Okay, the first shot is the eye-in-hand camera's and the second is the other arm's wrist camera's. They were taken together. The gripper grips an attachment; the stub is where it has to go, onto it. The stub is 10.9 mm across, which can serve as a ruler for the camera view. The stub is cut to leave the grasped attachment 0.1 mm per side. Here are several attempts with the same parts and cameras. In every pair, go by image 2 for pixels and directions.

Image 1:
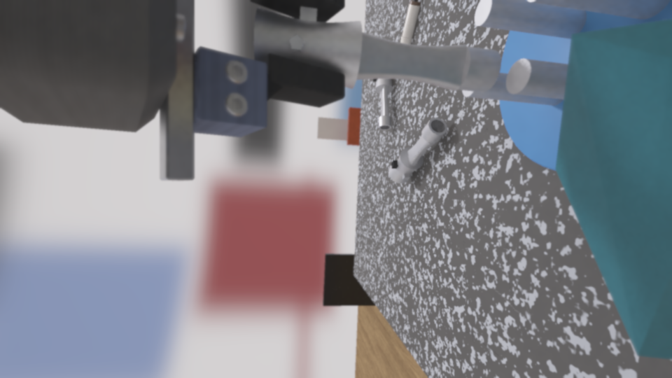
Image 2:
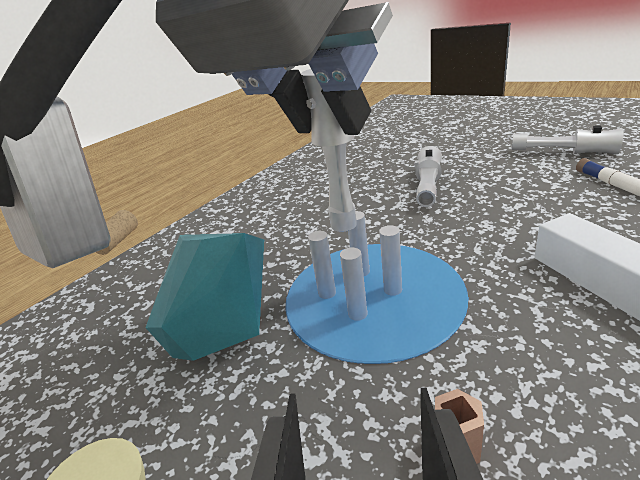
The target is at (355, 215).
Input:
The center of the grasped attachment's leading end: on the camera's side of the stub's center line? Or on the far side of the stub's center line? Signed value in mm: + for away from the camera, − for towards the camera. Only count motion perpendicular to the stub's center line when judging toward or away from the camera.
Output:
-10.1
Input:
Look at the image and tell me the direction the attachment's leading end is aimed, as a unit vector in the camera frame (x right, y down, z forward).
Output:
[0.14, 0.84, 0.52]
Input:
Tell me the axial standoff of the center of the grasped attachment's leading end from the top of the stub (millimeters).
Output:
0.2

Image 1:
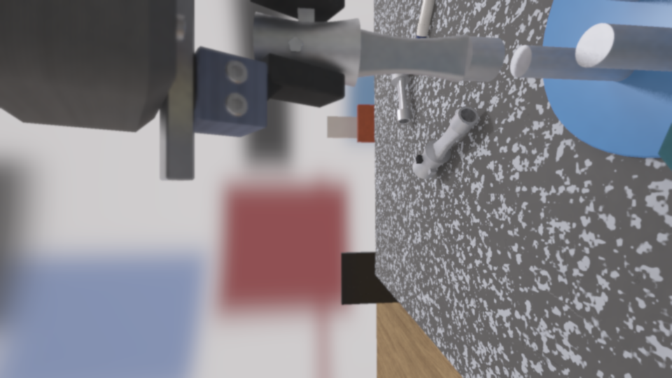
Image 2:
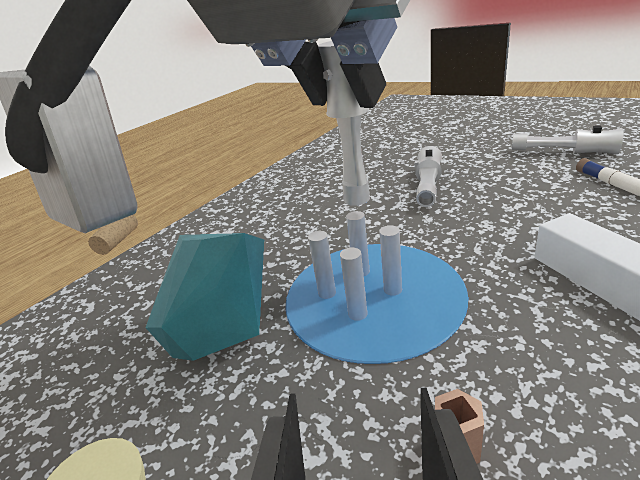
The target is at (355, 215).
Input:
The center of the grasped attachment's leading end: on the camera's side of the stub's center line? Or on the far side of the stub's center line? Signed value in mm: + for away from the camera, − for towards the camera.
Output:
1.2
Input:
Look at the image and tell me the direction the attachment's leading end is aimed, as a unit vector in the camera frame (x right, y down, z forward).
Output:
[0.14, 0.84, 0.52]
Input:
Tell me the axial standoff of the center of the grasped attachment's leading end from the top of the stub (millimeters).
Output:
9.6

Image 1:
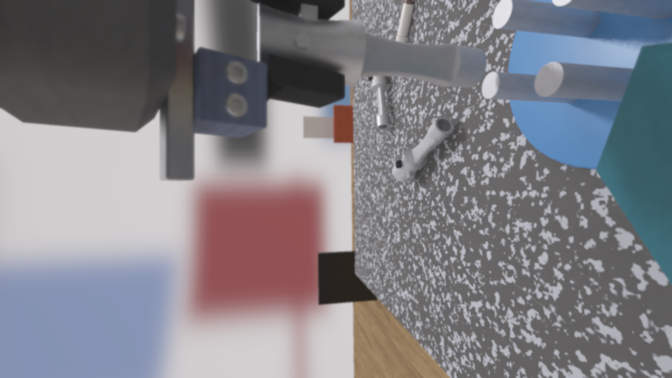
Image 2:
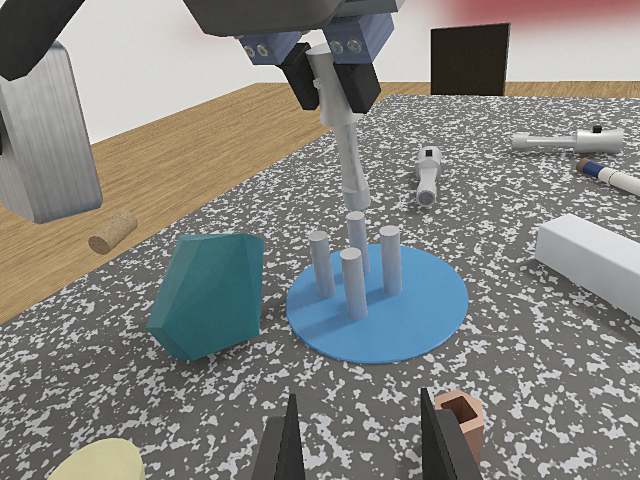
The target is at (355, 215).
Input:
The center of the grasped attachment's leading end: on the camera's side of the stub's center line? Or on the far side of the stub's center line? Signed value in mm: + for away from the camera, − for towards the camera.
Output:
-5.7
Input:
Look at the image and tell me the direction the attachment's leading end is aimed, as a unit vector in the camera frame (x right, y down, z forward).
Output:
[0.21, 0.79, 0.58]
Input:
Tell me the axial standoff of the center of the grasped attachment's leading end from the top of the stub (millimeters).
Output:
10.4

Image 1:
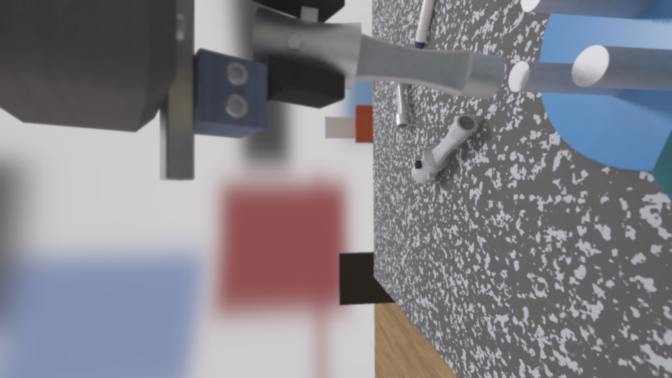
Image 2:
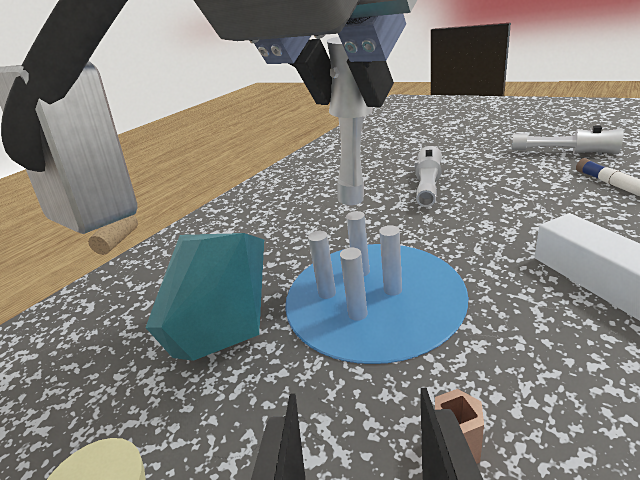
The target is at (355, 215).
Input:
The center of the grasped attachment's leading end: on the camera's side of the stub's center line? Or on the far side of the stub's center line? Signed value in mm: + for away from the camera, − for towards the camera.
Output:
0.1
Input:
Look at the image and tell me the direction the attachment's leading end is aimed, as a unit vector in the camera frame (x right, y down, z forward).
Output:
[0.04, 0.82, 0.57]
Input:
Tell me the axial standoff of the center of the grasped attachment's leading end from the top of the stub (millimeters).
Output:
11.1

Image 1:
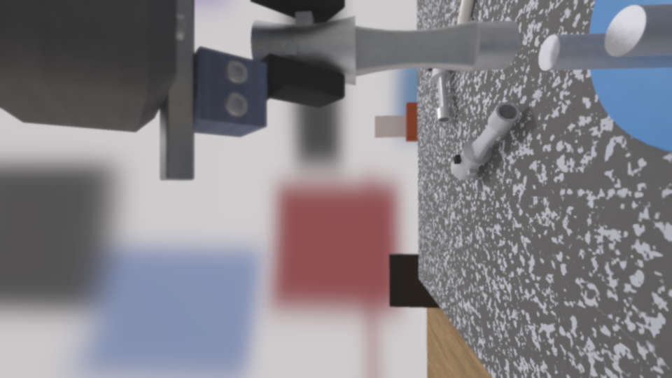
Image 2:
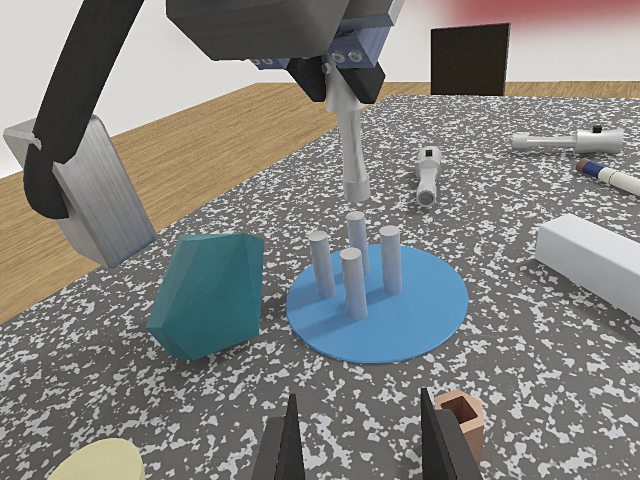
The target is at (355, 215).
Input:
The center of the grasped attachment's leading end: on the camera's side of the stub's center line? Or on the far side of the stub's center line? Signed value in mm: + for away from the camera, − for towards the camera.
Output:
-1.5
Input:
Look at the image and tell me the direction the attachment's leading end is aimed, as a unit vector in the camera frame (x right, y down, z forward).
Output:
[0.15, 0.85, 0.51]
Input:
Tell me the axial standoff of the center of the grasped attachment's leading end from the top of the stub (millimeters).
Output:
13.0
